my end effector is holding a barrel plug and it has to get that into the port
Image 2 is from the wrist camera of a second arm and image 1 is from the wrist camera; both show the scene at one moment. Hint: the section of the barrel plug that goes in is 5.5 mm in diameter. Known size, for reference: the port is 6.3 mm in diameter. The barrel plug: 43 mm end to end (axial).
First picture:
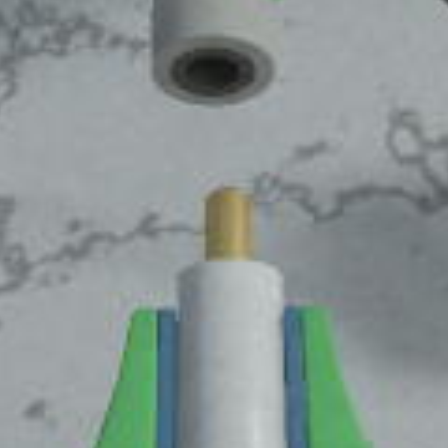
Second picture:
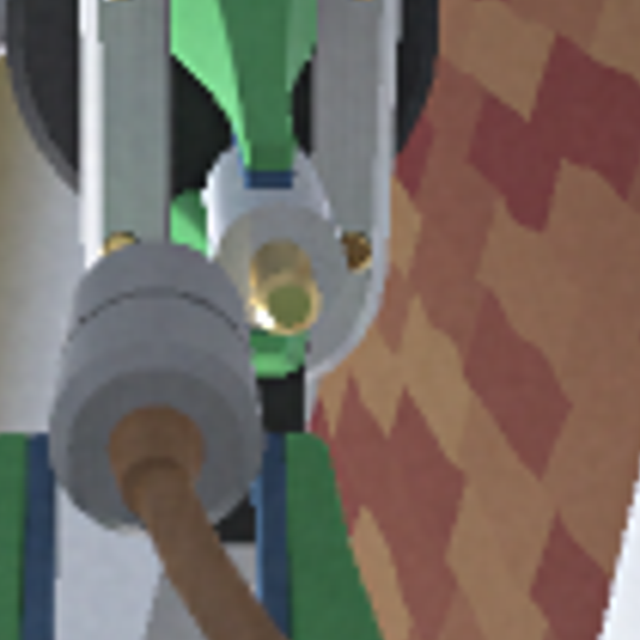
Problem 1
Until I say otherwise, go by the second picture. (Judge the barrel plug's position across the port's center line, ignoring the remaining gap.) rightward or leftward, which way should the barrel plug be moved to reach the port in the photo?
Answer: leftward
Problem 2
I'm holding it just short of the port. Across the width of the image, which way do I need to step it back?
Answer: To the left.
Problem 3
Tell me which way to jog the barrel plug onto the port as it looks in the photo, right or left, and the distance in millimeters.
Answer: Left, 10.7 millimeters
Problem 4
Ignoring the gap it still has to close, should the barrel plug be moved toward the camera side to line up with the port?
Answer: Yes
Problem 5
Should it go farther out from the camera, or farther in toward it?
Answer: Farther in toward the camera, 2.9 mm.
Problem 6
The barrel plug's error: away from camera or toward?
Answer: Away from the camera.
